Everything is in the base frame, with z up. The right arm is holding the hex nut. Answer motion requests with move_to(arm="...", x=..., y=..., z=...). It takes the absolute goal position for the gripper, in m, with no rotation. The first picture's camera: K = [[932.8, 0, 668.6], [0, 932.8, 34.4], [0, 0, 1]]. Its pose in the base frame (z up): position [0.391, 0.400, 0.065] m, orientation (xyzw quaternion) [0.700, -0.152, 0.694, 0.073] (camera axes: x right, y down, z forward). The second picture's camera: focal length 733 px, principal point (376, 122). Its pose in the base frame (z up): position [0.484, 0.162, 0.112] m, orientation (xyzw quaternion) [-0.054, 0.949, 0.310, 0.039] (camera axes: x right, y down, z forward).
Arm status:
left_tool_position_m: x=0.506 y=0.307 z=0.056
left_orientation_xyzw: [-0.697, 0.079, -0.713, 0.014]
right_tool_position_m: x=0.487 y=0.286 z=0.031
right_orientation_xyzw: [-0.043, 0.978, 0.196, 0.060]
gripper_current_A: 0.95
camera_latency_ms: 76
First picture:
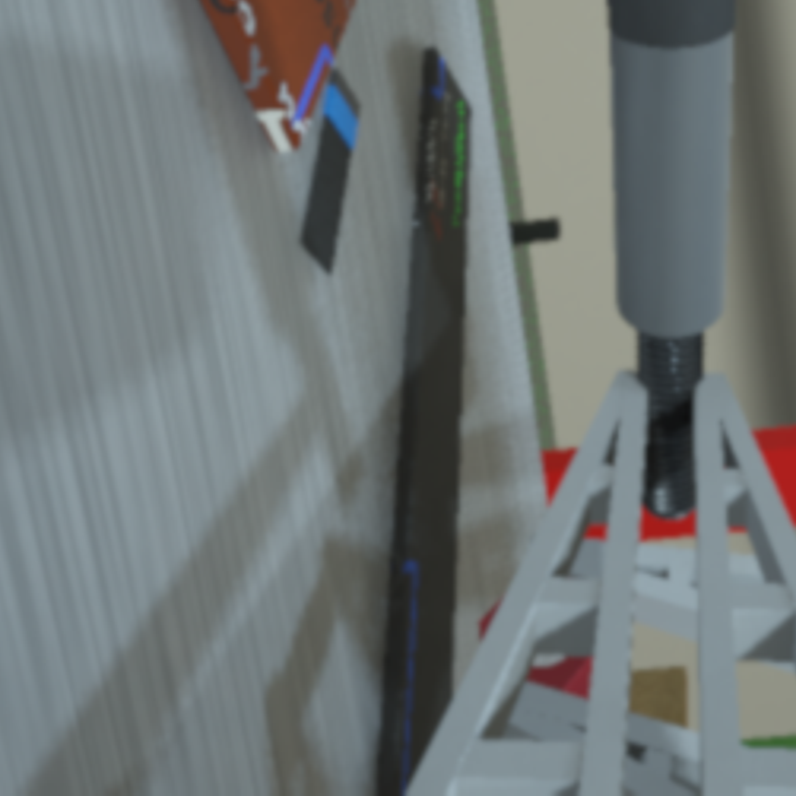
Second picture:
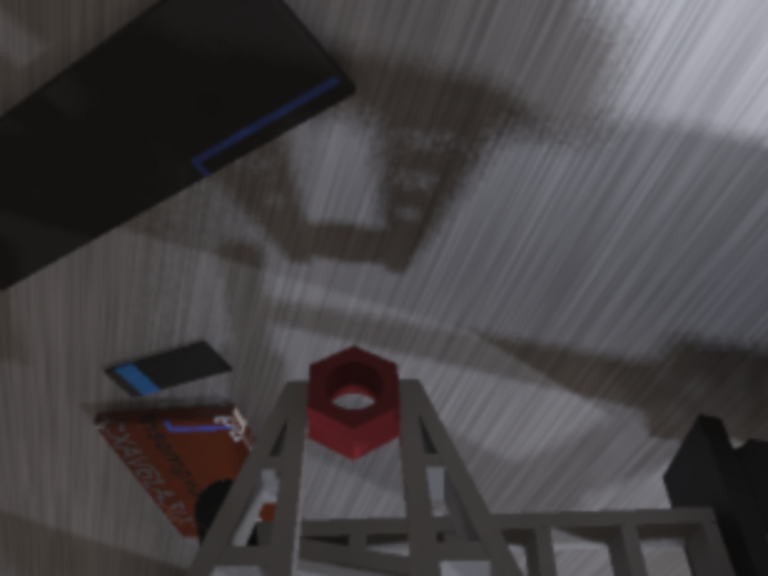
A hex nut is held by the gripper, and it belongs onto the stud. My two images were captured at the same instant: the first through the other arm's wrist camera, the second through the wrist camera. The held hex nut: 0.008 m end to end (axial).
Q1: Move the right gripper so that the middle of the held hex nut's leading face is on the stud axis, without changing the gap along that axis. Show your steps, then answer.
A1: Now at x=0.487 y=0.286 z=0.031
Move by x=0.019 y=-0.001 z=0.018
x: 0.487 + 0.019 = 0.506
y: 0.286 - 0.001 = 0.285
z: 0.031 + 0.018 = 0.049
Answer: move_to(arm="right", x=0.506, y=0.285, z=0.049)
